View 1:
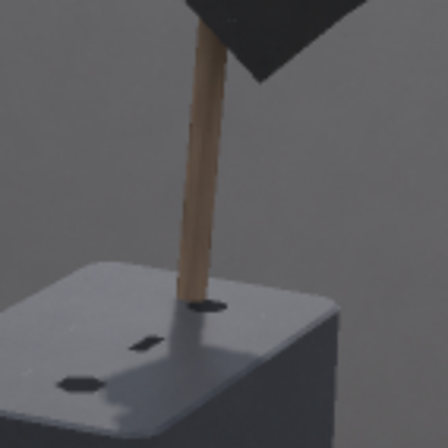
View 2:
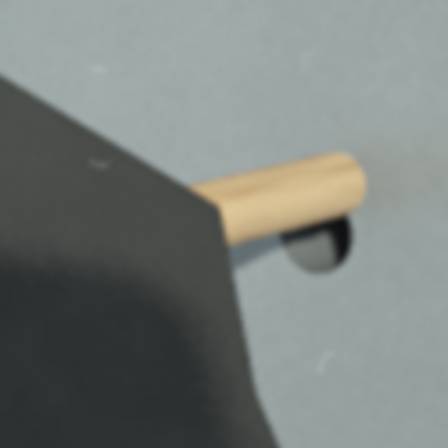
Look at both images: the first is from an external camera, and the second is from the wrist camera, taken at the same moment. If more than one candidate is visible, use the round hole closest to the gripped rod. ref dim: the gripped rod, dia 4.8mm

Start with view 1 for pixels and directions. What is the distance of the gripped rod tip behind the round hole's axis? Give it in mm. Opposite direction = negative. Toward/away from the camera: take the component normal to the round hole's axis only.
4
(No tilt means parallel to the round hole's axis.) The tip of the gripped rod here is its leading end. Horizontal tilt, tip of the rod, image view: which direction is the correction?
Right
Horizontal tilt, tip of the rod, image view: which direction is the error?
Left
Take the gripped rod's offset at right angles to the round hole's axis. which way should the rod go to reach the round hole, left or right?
right
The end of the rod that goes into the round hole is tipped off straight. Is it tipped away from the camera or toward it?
toward
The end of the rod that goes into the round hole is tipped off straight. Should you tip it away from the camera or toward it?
away
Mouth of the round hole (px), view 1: [207, 306]
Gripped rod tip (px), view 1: [191, 297]
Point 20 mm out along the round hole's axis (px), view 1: [210, 185]
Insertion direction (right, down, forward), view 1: [-0.09, 0.96, 0.27]
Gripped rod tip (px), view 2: [336, 183]
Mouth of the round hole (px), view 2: [315, 233]
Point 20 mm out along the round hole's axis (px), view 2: [165, 263]
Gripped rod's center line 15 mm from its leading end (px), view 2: [235, 209]
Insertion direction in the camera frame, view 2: [0.67, -0.03, 0.75]
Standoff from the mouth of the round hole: 0 mm
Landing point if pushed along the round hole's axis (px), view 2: [338, 183]
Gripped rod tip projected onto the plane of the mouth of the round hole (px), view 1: [191, 298]
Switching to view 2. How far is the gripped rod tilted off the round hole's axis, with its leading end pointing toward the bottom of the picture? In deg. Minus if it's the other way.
-2
